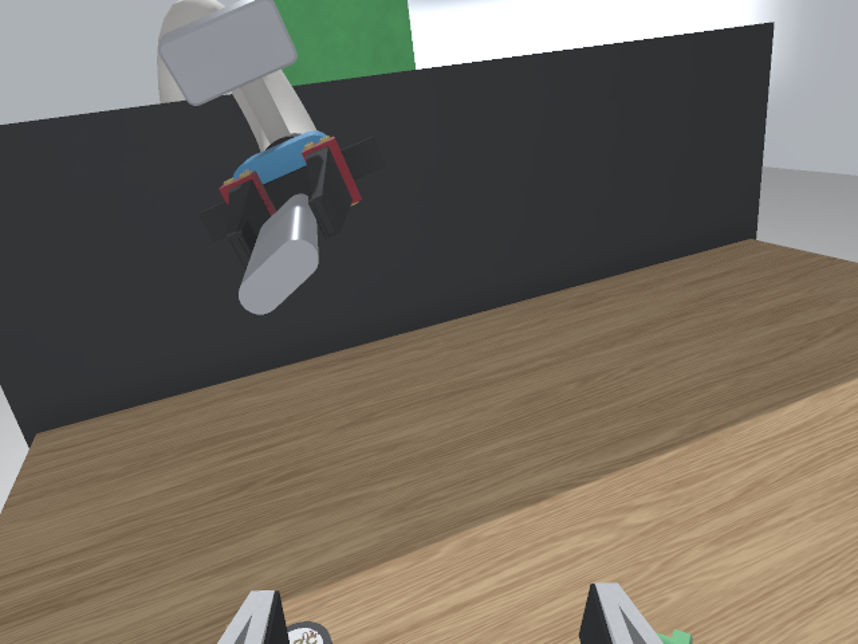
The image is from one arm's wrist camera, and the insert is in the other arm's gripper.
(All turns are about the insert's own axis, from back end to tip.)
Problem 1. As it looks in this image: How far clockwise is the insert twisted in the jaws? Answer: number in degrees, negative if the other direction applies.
-19
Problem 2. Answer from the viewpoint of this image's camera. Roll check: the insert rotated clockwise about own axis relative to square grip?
No
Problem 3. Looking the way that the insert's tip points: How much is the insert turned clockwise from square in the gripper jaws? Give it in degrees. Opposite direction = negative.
19
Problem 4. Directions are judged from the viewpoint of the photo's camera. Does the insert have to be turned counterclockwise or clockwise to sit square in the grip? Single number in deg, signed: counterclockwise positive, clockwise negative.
-19
